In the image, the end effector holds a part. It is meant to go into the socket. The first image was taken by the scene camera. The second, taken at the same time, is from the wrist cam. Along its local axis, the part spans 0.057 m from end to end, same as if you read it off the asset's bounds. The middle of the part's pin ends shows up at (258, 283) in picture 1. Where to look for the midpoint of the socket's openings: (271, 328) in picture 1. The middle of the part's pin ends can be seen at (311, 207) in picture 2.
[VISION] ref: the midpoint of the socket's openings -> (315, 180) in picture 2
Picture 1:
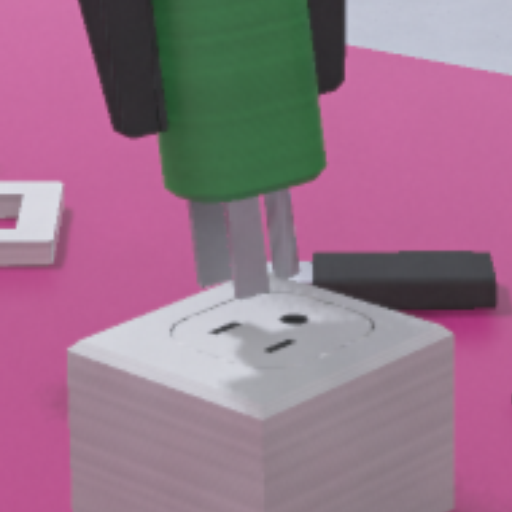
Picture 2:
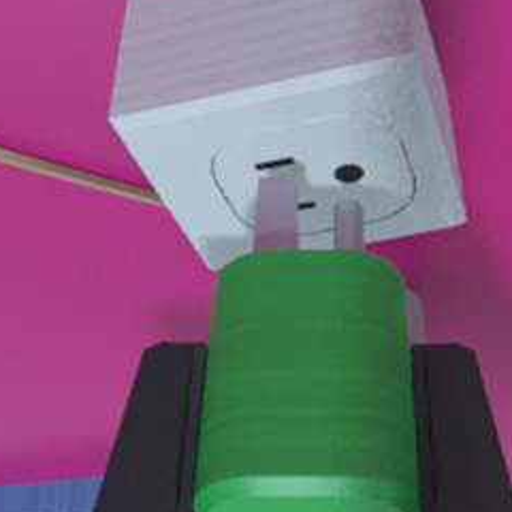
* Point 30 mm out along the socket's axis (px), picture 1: (269, 165)
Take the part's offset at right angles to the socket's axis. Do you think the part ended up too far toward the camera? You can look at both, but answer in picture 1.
No
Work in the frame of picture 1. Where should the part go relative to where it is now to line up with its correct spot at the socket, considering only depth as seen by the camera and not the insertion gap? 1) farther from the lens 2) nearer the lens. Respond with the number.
2
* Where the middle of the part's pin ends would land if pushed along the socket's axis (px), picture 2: (310, 170)
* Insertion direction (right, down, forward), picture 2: [-0.04, -0.70, 0.72]
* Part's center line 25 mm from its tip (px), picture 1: (241, 143)
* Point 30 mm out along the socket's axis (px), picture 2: (320, 336)
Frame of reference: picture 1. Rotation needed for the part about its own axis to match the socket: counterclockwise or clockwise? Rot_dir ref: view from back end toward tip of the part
Counterclockwise
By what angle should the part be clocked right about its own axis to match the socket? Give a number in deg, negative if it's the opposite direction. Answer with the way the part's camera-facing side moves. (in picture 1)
16
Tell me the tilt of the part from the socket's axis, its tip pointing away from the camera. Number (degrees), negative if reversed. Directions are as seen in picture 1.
-6
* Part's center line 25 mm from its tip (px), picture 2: (309, 330)
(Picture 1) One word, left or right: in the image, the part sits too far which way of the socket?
left
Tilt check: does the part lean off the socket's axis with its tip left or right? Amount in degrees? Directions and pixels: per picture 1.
6° right
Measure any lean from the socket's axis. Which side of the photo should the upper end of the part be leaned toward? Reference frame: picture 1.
The right.
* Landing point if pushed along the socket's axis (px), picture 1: (259, 324)
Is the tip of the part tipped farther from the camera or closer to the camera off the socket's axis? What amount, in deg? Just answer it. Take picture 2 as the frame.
8° farther
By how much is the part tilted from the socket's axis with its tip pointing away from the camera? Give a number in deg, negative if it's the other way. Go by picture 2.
8
